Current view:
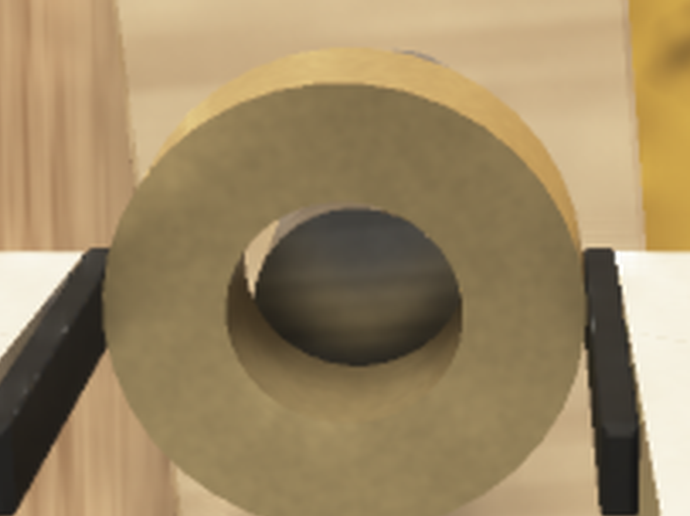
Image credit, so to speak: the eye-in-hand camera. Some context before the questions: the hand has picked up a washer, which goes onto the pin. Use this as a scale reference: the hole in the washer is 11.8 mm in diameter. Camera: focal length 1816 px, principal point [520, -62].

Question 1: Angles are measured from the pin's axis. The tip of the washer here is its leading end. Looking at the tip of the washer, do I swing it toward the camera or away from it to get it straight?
Away

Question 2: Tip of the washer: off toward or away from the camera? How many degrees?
Toward, 2°

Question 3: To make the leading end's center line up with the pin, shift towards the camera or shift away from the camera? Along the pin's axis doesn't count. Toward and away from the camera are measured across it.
away

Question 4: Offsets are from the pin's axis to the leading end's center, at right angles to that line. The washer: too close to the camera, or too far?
Too close
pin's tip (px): [357, 308]
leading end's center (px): [356, 263]
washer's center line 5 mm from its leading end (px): [347, 302]
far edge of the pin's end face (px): [334, 403]
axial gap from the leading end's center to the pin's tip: 1.5 mm
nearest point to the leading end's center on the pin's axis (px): [354, 319]
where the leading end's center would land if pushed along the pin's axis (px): [358, 253]
